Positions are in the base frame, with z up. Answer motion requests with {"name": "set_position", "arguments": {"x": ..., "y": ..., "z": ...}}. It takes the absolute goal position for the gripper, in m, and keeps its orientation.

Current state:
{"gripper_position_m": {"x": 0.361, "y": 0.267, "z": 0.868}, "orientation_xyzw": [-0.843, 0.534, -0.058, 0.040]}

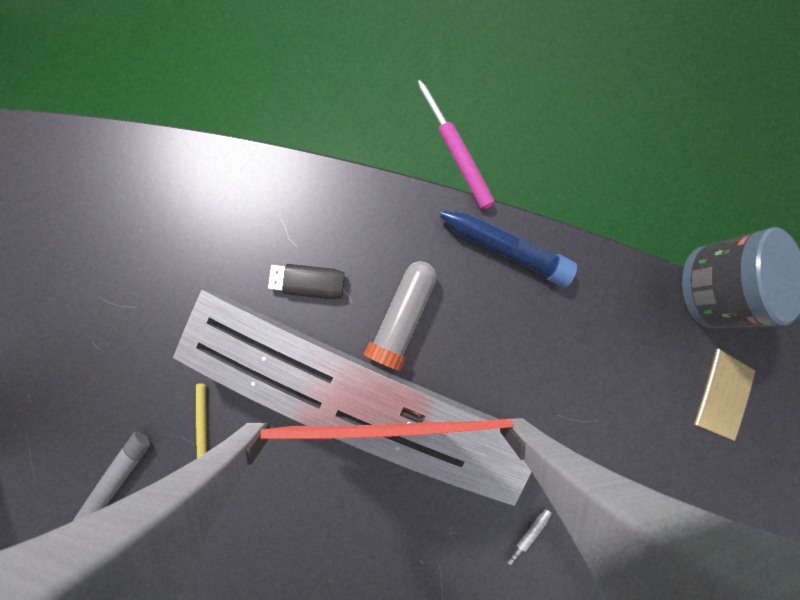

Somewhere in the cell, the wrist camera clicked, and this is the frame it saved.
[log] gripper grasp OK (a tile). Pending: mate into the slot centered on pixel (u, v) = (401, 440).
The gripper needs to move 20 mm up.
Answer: {"name": "set_position", "arguments": {"x": 0.361, "y": 0.267, "z": 0.888}}
